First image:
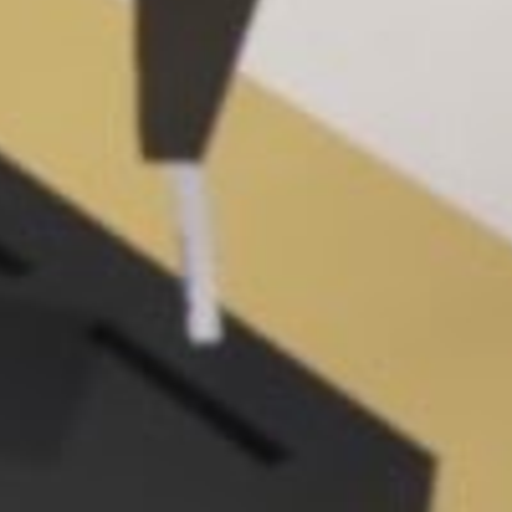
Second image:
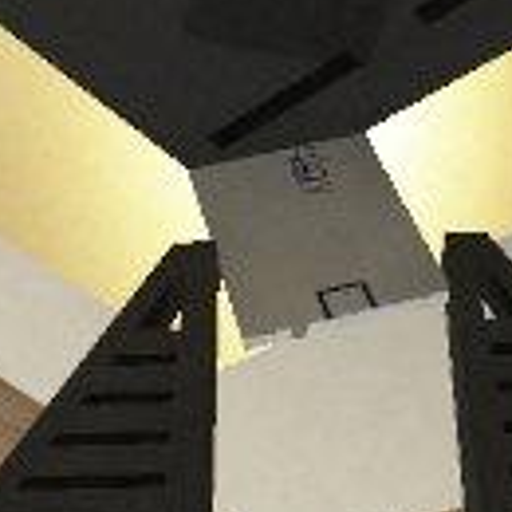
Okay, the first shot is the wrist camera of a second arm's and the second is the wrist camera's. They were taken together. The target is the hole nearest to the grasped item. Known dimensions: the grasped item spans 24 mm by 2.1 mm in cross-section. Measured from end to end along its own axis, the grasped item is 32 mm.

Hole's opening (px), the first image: [185, 392]
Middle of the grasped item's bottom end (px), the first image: [198, 298]
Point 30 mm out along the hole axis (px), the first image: [214, 88]
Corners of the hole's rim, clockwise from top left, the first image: [79, 330], [107, 320], [296, 456], [266, 468]
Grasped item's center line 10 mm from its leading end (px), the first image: [185, 185]
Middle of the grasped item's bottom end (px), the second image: [278, 156]
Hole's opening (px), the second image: [281, 102]
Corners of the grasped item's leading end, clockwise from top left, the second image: [187, 169], [365, 131], [365, 144], [189, 182]
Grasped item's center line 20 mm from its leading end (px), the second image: [320, 252]
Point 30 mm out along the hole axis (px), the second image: [281, 276]
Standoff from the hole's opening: 9.9 mm
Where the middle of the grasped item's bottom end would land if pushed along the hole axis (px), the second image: [278, 104]
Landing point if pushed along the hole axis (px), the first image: [188, 395]

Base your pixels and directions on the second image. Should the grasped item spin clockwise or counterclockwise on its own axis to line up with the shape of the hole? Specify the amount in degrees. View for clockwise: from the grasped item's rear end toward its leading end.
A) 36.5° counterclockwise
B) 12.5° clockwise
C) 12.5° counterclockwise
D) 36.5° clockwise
A

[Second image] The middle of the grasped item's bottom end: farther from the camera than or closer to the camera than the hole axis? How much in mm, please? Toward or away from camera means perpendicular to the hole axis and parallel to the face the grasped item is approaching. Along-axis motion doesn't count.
0.3 mm farther

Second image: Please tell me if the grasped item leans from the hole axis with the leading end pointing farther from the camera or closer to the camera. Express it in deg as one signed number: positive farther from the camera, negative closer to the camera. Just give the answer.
10.8

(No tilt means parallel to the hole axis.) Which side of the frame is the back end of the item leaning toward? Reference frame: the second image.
Right

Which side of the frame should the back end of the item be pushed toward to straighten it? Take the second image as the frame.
Left

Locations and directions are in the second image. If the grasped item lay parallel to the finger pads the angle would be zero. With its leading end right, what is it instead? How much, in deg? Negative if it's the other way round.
-15.1
